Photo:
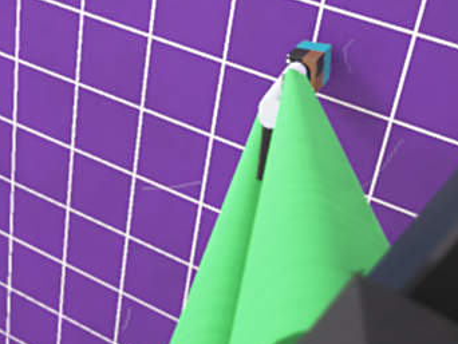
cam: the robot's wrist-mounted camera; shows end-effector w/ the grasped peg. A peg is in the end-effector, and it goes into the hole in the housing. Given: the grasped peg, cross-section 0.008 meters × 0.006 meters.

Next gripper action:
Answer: Tilt the peg's tail end 9 degrees to the left and 4 degrees toward the bottom of the picture, pivoting on its tip. Move the peg 5 mm to the left and 7 mm toward the bottom of the picture. Then guide it straight in.
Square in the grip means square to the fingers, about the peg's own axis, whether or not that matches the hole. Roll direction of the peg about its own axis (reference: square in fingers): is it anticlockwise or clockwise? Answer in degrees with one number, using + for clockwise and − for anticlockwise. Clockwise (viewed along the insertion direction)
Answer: -31
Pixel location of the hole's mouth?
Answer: (300, 75)
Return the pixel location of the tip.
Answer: (296, 75)
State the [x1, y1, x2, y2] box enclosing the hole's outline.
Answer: [291, 62, 310, 87]
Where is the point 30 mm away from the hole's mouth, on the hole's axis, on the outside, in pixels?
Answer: (264, 111)
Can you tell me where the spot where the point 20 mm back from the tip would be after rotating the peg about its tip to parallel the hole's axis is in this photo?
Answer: (270, 101)
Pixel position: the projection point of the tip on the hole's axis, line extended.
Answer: (281, 94)
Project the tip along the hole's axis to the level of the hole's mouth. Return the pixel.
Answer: (314, 57)
